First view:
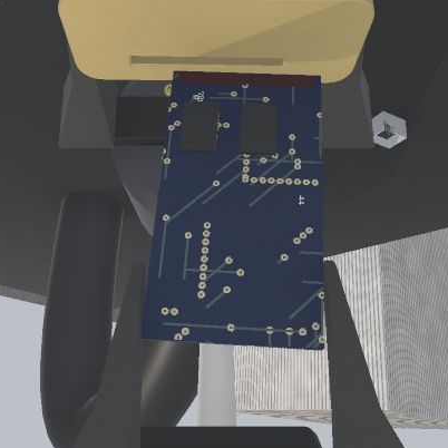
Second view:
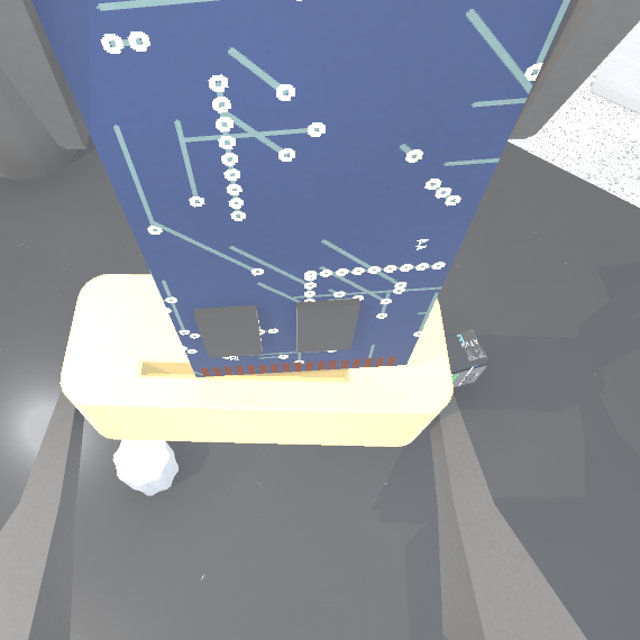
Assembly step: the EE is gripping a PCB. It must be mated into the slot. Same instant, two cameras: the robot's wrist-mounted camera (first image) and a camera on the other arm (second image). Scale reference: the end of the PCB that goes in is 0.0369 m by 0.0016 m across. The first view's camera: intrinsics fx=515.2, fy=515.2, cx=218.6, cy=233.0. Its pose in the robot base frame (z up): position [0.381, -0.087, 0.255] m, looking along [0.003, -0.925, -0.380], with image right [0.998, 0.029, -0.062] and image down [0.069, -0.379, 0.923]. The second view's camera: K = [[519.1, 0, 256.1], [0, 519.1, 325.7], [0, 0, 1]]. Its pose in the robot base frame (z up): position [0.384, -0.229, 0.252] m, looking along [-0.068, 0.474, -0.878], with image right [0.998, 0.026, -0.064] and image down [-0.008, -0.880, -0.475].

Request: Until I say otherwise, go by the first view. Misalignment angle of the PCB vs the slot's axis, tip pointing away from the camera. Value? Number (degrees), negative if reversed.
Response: 0

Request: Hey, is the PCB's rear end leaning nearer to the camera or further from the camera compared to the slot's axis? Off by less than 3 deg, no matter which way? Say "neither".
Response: neither

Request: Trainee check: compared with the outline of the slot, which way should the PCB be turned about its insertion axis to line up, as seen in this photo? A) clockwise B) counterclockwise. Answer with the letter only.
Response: A

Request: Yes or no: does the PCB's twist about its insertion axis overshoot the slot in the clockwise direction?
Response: No

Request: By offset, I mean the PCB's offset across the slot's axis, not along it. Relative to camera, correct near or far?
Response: Near

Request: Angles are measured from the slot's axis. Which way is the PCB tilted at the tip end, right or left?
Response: Right

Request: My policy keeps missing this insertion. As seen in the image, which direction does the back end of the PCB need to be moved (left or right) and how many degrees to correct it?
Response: Right, 4 degrees

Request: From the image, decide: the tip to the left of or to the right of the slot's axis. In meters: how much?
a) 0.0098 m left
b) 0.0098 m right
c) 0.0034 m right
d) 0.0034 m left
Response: b

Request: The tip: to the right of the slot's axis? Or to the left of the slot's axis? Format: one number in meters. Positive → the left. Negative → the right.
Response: -0.0098
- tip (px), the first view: (246, 74)
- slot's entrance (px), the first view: (207, 62)
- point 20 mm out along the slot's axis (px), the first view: (207, 129)
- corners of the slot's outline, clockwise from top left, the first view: (131, 57), (283, 60), (282, 67), (132, 65)
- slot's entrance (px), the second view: (245, 369)
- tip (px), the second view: (300, 367)
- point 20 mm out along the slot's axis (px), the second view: (242, 315)
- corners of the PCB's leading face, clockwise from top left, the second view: (196, 369), (404, 357), (406, 365), (196, 377)
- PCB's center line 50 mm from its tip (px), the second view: (303, 147)
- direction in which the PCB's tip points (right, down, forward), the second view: [0.07, 0.48, 0.88]
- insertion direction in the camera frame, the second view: [0.00, 0.48, 0.88]
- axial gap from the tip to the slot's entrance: 0.0030 m
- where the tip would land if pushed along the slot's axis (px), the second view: (298, 374)
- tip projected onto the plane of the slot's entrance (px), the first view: (246, 65)

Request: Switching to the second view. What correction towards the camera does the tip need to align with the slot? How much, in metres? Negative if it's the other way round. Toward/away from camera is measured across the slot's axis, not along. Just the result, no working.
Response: -0.0001

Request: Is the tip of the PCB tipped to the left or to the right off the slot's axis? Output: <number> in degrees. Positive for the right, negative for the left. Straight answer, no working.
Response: 4
